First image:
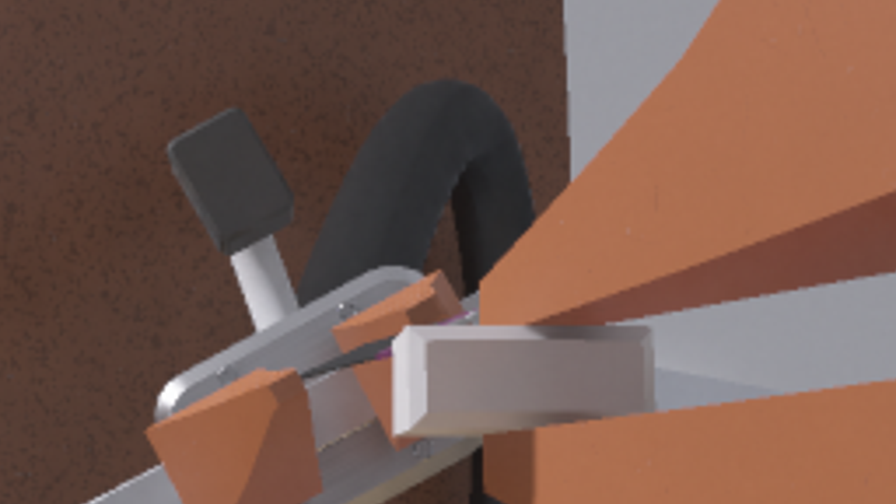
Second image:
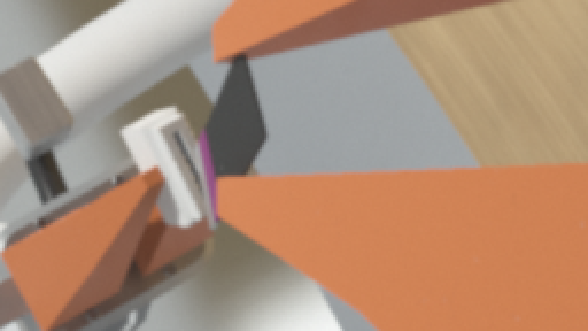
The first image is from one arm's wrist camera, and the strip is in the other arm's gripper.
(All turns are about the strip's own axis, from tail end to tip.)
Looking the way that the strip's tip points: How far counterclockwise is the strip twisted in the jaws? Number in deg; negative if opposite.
+6

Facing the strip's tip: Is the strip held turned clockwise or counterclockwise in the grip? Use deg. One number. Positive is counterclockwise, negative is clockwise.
-6

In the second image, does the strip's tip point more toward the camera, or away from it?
away
